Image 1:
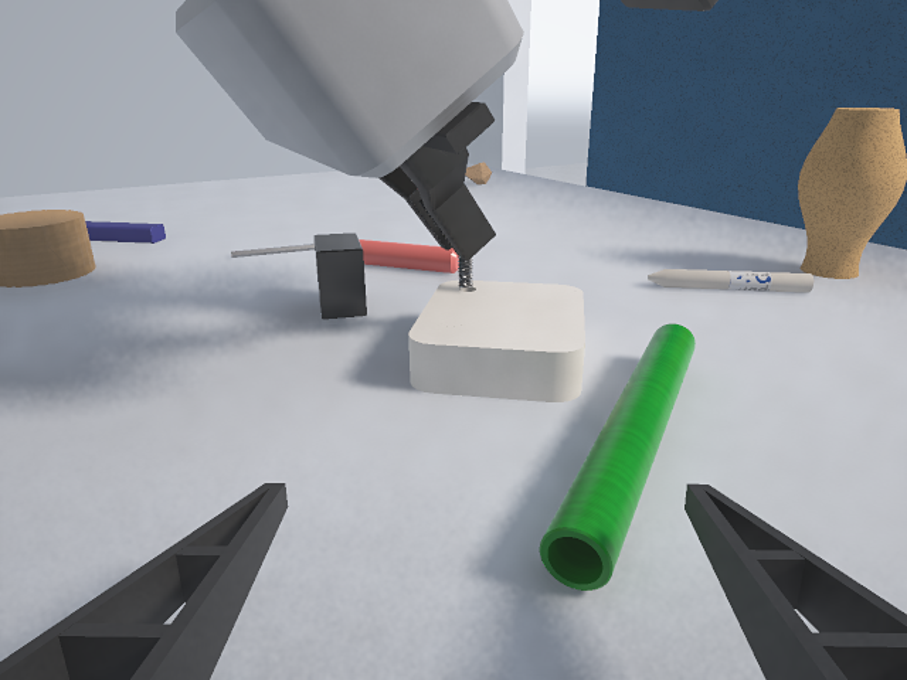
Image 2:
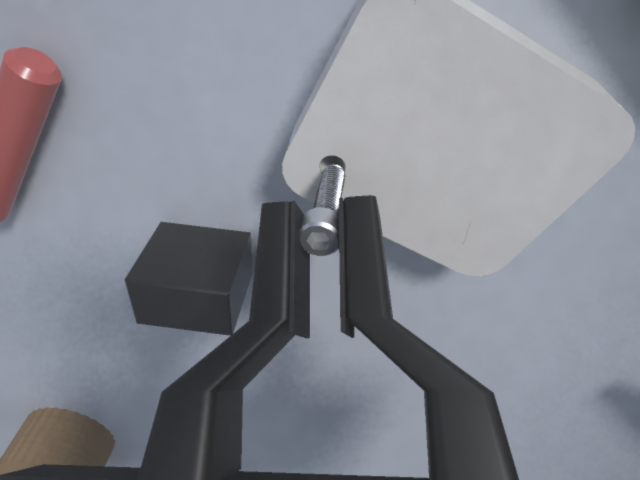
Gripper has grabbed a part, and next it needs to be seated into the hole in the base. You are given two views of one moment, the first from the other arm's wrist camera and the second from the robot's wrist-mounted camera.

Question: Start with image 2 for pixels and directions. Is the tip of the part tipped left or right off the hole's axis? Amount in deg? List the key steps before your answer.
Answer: Tip at (334, 174)
20 mm back along its center line: (323, 220)
If it were straight, that would be at (326, 220)
The difference has a component of 2.8 px left
At about 4.51 px/mm, that's 2.8 / 4.51 = 0.6 mm
Its tail end leans asin(0.6 / 20) = 2° that way, so its tip points right
=> right, 2°
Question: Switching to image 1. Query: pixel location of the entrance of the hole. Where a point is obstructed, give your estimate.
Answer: (467, 289)
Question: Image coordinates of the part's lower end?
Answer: (465, 286)
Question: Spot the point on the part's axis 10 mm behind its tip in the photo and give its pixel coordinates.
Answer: (465, 261)
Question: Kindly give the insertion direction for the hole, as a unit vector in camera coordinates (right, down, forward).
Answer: [0.00, 0.92, 0.39]
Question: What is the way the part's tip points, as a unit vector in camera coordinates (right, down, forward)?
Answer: [0.02, 0.93, 0.36]
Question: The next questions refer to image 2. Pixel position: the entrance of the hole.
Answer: (332, 167)
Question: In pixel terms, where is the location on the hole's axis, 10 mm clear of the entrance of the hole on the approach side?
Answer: (328, 188)
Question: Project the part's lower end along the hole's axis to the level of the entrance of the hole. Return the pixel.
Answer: (334, 170)
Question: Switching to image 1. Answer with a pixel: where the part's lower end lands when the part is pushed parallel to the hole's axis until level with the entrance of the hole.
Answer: (465, 289)
